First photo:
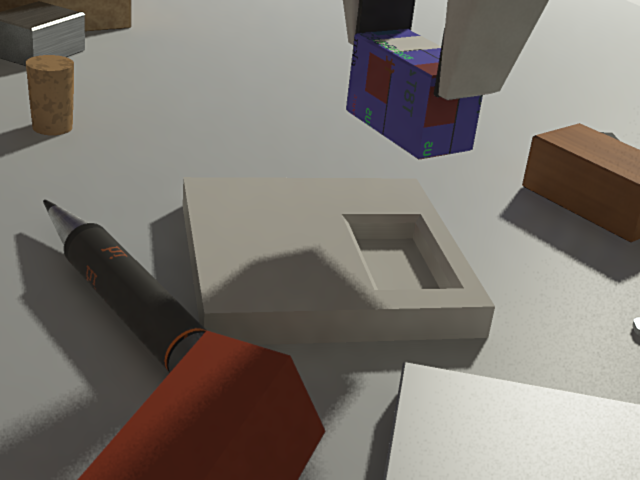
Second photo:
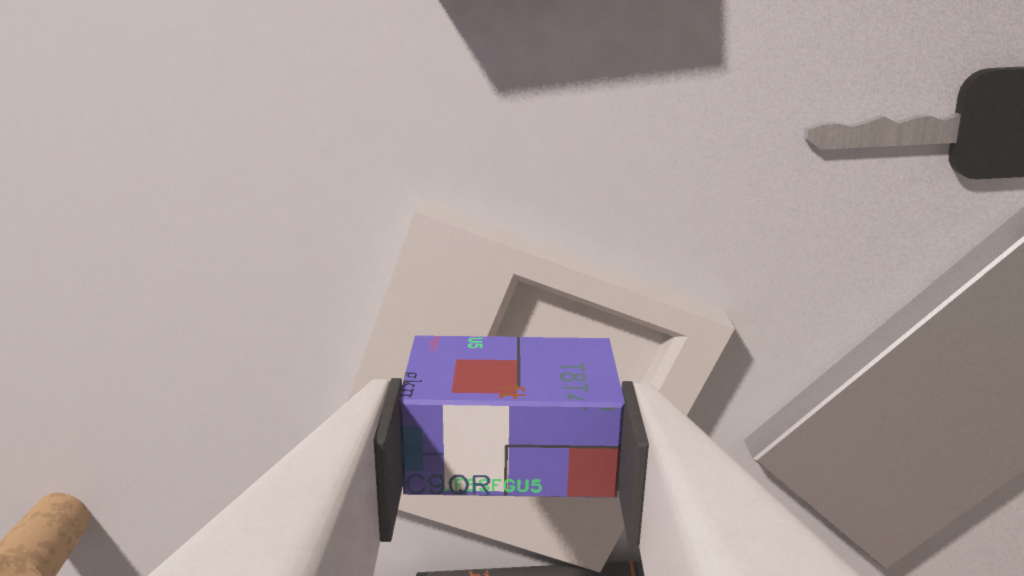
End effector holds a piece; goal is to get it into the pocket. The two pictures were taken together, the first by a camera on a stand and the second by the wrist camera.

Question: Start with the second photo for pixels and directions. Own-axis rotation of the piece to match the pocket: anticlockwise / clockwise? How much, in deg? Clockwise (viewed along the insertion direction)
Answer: 20.5° clockwise

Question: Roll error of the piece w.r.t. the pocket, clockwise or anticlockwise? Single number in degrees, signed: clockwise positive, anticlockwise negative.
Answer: -20.5

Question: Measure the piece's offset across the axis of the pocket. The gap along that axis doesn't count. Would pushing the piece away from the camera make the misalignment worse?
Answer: No

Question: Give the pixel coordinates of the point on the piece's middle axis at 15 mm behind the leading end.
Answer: (511, 424)

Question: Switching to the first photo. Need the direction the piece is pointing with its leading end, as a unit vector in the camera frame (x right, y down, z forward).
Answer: [-0.10, 0.87, 0.48]

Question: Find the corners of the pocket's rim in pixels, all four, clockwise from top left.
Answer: (349, 217), (416, 217), (455, 284), (380, 286)

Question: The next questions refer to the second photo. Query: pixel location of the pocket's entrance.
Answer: (580, 351)

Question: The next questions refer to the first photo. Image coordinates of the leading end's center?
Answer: (407, 130)

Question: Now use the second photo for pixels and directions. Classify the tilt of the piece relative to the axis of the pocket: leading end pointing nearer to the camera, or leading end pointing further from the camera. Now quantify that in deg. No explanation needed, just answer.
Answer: 0.0°

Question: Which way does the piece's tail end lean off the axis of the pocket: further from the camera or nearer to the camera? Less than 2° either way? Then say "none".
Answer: none

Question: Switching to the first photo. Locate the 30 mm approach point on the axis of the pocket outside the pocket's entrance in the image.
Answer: (415, 148)

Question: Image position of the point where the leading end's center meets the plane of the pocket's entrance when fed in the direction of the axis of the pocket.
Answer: (393, 219)

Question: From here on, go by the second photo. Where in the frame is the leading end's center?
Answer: (511, 379)

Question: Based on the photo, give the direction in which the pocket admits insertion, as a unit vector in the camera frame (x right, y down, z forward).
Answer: [0.01, -0.39, 0.92]

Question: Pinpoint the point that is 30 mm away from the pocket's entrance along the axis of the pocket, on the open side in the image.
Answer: (592, 428)

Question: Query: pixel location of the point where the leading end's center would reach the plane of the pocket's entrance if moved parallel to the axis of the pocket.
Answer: (512, 314)

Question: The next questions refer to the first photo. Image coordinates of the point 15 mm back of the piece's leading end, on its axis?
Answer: (414, 78)

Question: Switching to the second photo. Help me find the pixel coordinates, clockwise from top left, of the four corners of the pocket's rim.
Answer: (518, 284), (676, 340), (637, 414), (485, 361)

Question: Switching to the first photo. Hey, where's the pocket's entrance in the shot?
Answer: (399, 249)
